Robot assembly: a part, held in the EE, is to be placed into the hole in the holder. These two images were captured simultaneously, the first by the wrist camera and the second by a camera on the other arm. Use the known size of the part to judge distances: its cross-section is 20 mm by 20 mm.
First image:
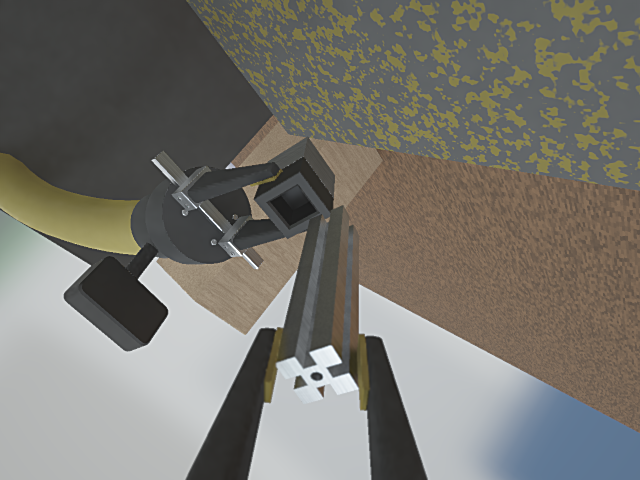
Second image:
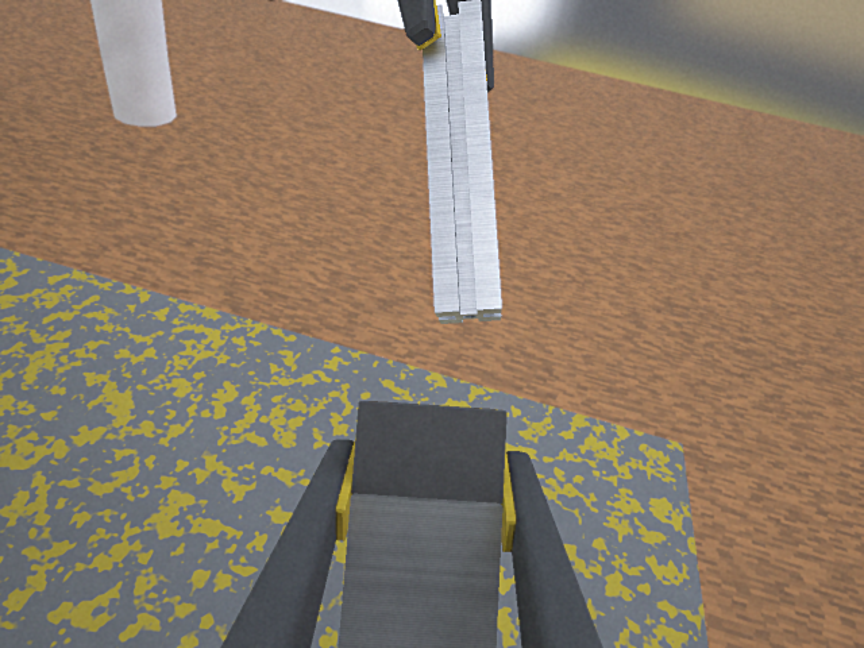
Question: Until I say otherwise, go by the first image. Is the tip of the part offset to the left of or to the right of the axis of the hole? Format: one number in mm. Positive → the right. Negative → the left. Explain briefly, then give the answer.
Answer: Tip at x=334, y=227, hole at x=293, y=207
Gap along the axis ≈ 28.2 mm
Pushed straight in, it lands at x=335, y=201
Its miss has a component of 41.4 px to the right
Scale that way ≈ 1.66 px/mm
Offset = 41.4 / 1.66 = 24.9 mm
Final answer: 24.9

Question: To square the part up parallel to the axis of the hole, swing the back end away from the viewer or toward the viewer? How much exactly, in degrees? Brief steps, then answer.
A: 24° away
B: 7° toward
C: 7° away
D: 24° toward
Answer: If it were straight, the part would be seen about 34° from end-on
It's seen about 27° from end-on
Its back end leans 34 - 27 = 7° toward the viewer, so its tip points away from the viewer
Final answer: C

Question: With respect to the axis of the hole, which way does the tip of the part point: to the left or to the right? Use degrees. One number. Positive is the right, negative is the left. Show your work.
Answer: Tip at x=334, y=227
50 mm back along its center line: x=328, y=280
If it were straight, that would be at x=331, y=290
The difference has a component of 4.9 px to the left
At about 2.29 px/mm, that's 4.9 / 2.29 = 2.1 mm
Its back end leans asin(2.1 / 50) = 2° that way, so its tip points to the right
Final answer: 2

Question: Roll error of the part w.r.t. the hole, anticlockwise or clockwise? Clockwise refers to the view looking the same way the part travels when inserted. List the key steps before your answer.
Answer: Across its tip, its midline runs from x=318, y=234 to x=351, y=220
Matched to the hole, that would run from x=319, y=235 to x=350, y=218
So it's rolled about 6° clockwise
Final answer: clockwise

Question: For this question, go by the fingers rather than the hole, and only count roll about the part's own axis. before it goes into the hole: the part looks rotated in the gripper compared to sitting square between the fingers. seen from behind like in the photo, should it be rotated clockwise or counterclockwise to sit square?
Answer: clockwise

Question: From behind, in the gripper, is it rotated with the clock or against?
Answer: against

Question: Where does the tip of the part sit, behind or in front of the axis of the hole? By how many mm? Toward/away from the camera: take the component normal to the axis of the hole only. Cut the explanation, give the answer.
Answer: in front, 8.5 mm

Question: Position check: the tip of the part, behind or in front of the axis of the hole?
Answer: in front
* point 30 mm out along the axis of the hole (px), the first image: x=287, y=236
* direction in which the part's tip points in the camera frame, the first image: [0.09, -0.48, 0.87]
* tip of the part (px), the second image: x=469, y=316
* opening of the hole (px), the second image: x=432, y=405
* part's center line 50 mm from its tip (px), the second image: x=461, y=168
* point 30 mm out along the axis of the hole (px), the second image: x=440, y=294
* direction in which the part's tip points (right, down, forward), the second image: [0.04, 0.98, -0.18]
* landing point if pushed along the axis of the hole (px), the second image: x=464, y=406

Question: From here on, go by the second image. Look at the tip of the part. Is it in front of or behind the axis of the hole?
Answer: behind

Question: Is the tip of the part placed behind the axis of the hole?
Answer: yes

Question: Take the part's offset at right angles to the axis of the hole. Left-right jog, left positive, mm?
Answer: 9.0 mm
